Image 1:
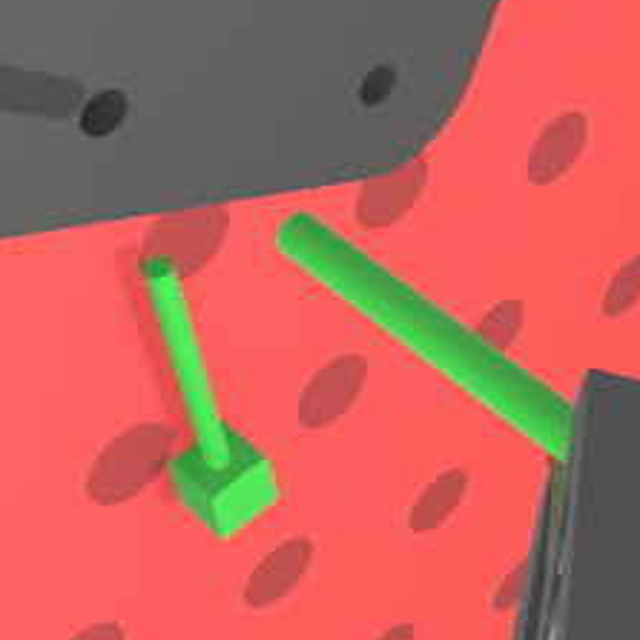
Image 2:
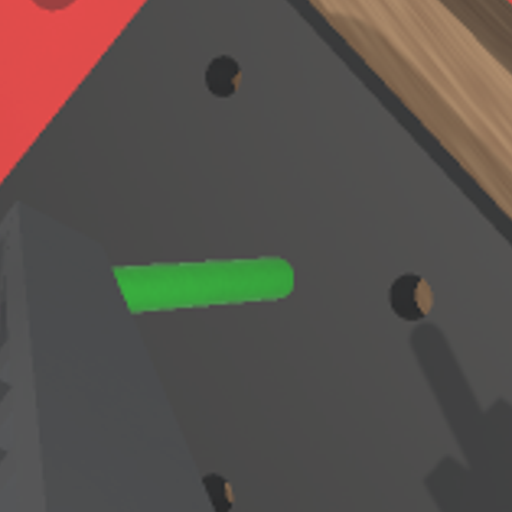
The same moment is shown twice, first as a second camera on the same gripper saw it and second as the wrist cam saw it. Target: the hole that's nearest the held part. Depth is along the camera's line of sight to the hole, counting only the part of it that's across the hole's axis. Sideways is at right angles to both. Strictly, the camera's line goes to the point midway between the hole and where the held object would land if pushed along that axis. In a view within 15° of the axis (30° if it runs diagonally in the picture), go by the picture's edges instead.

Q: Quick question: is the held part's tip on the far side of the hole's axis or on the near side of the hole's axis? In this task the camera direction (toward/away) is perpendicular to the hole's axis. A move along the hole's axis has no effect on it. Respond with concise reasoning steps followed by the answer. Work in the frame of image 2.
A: Image 2: leading end at [276, 278], hole at [410, 297]
Image 1: leading end at [295, 231], hole at [104, 113]
Let g be the gap along the axis, d the offset away from image 2's camera, and s the offset downward in image 2
s ≈ -2.6 mm
In image 2 it looks 12.8 mm out along the axis: 0.46 g + 0.89 d + 0.01 s = 12.8
In image 1 it looks 18.8 mm out along the axis: 0.74 g + 0.04 d - 0.67 s = 18.8
Solving: g = 22.9 mm, d = 2.6 mm
=> Far side
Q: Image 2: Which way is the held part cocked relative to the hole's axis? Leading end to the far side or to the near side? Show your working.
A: If it were straight, the held part would be seen about 32° from end-on
It's seen about 33° from end-on
Its tail end leans 33 - 32 = 1° to the far side, so its leading end points to the near side
=> Near side
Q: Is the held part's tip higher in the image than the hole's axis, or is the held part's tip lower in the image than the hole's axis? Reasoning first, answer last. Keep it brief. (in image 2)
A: Leading end at [276, 278], hole at [410, 297]
Gap along the axis ≈ 22.9 mm
Pushed straight in, it lands at [386, 274]
Its miss has a component of 24.2 px toward the top of the picture
Scale that way ≈ 9.15 px/mm
Offset = 24.2 / 9.15 = 2.6 mm
=> Higher
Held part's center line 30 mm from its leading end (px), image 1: [540, 412]
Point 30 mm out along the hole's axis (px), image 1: [315, 284]
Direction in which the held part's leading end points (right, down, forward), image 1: [-0.75, -0.46, 0.47]
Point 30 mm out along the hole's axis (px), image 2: [262, 306]
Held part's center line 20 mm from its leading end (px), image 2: [153, 287]
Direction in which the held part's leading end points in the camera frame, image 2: [0.68, 0.06, 0.73]
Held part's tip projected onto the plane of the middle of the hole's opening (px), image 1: [138, 106]
